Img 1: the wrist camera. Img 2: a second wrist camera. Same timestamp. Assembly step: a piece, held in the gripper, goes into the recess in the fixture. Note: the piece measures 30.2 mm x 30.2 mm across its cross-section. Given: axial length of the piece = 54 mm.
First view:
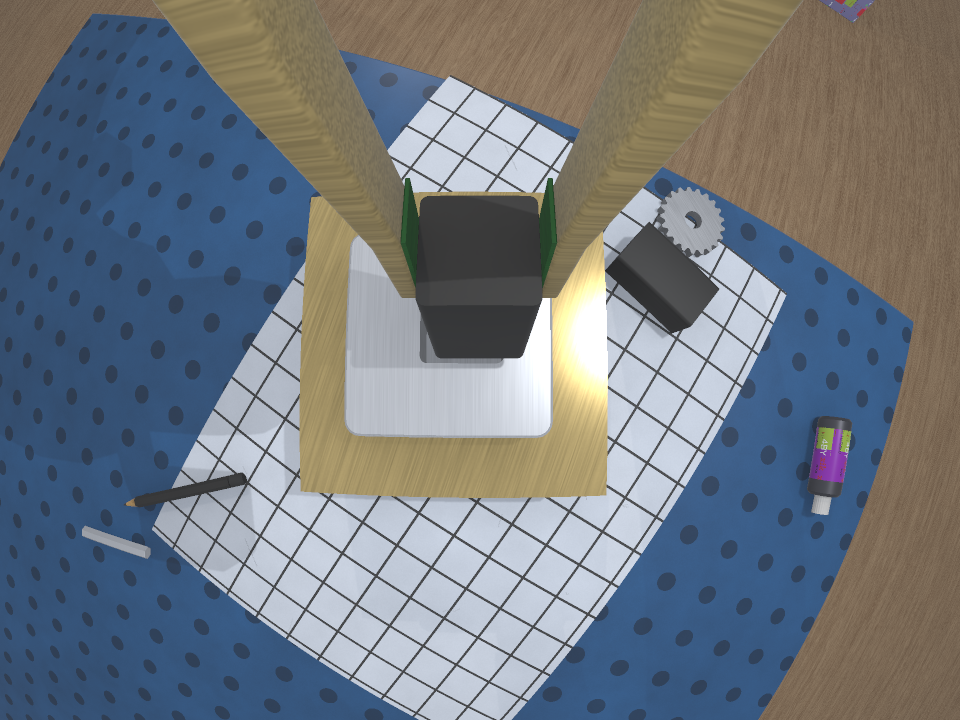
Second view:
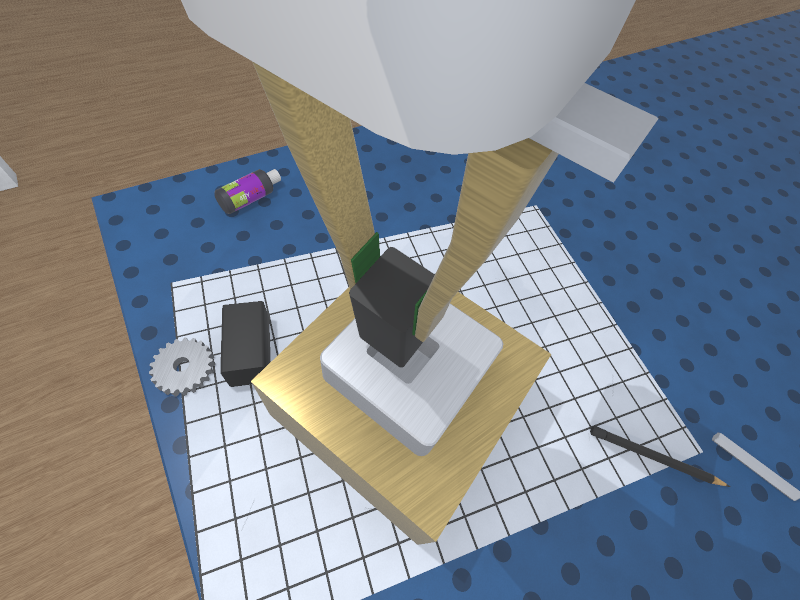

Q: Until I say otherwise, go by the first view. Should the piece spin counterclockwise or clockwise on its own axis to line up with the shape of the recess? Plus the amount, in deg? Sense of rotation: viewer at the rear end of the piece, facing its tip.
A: 0°
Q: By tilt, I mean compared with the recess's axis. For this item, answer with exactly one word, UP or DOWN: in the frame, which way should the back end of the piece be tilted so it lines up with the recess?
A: DOWN
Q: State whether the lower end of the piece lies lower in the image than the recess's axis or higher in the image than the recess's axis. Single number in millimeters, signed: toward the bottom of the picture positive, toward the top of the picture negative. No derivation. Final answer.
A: 0
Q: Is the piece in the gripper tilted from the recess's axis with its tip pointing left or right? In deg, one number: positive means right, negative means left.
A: 0
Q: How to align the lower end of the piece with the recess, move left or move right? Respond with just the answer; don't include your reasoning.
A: Left
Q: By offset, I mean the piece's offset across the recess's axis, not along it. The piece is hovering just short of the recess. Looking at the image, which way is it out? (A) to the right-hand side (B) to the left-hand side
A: A
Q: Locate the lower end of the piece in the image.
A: (479, 315)
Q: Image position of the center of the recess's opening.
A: (461, 321)
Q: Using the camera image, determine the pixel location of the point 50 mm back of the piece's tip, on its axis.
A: (479, 254)
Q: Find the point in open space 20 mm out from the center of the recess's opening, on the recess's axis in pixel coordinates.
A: (459, 312)
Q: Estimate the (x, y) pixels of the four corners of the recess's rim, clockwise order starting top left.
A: (421, 280), (503, 280), (503, 363), (419, 363)
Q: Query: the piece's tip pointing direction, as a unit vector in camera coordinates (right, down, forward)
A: [0.00, 0.23, 0.97]
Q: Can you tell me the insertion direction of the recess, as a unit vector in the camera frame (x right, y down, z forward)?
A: [0.00, 0.07, 1.00]
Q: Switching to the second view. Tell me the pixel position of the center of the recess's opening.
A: (403, 348)
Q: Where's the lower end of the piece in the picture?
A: (396, 331)
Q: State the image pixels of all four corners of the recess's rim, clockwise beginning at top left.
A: (398, 314), (441, 345), (409, 385), (364, 351)
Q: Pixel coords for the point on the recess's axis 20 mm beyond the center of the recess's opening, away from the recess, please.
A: (407, 332)
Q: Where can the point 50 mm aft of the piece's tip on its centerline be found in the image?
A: (396, 291)
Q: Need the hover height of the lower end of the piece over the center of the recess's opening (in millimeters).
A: 13 mm
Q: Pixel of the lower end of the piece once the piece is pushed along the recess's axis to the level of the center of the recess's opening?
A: (394, 341)
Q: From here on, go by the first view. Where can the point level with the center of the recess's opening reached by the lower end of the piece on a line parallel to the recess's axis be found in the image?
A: (479, 321)
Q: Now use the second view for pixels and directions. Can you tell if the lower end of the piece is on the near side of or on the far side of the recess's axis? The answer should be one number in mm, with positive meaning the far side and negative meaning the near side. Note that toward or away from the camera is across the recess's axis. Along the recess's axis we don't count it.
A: 3
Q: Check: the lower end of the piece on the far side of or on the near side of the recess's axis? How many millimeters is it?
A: Far side, 3 mm
